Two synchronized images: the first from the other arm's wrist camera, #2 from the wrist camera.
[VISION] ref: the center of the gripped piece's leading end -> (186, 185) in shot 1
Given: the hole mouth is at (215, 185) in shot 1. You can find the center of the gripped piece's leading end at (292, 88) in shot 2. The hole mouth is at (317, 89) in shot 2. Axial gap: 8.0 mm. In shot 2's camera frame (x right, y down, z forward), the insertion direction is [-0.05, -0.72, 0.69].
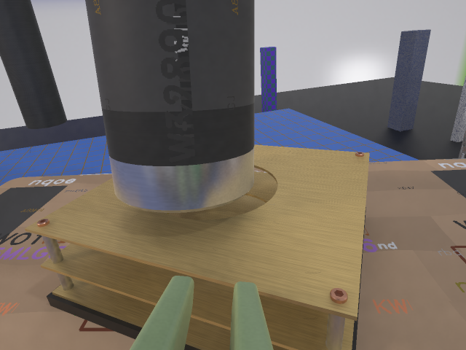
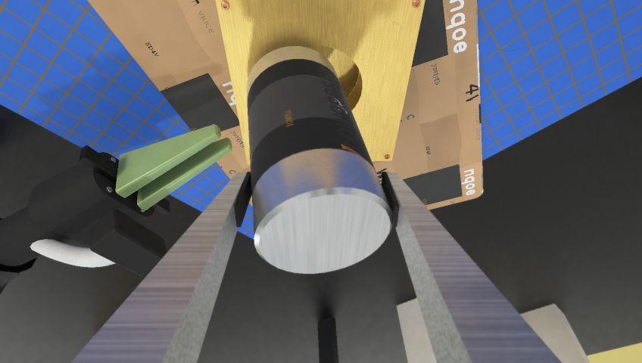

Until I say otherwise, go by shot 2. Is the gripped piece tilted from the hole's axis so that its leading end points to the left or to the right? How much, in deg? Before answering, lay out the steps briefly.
Leading end at (292, 88)
50 mm back along its center line: (302, 131)
If it were straight, that would be at (292, 132)
The difference has a component of 9.9 px to the right
At about 1.62 px/mm, that's 9.9 / 1.62 = 6.1 mm
Its rear end leans asin(6.1 / 50) = 7° that way, so its leading end points to the left
=> Left, 7°
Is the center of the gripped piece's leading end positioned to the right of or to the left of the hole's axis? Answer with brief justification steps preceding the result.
Leading end at (292, 88), hole at (317, 89)
Gap along the axis ≈ 8.0 mm
Pushed straight in, it lands at (293, 83)
Its miss has a component of 24.5 px to the left
Scale that way ≈ 1.35 px/mm
Offset = 24.5 / 1.35 = 18.1 mm
=> Left
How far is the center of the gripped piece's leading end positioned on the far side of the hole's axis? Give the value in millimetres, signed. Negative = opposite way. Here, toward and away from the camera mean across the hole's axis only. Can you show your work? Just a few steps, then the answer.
Shot 2: leading end at (292, 88), hole at (317, 89)
Shot 1: leading end at (186, 185), hole at (215, 185)
Let g be the gap along the axis, d the offset away from shot 2's camera, and s the offset to the right in shot 2
s ≈ -18.1 mm
In shot 2 it looks -1.7 mm out along the axis: 0.52 g + 0.85 d + 0.05 s = -1.7
In shot 1 it looks 1.4 mm out along the axis: 0.9 g - 0.21 d + 0.39 s = 1.4
Solving: g = 8.0 mm, d = -5.9 mm
=> -5.9
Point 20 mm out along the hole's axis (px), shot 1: (211, 150)
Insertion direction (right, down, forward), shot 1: [0.07, 0.91, 0.42]
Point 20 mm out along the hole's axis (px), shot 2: (318, 104)
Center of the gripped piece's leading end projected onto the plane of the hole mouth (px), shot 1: (188, 200)
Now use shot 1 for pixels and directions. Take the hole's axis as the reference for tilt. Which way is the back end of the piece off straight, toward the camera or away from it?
Away from the camera, by 6°.
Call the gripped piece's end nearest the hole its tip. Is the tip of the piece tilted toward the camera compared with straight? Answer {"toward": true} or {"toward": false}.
{"toward": true}
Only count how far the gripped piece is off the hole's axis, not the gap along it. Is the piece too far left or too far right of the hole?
left
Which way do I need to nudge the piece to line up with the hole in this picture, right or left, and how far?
Right, 14.4 mm
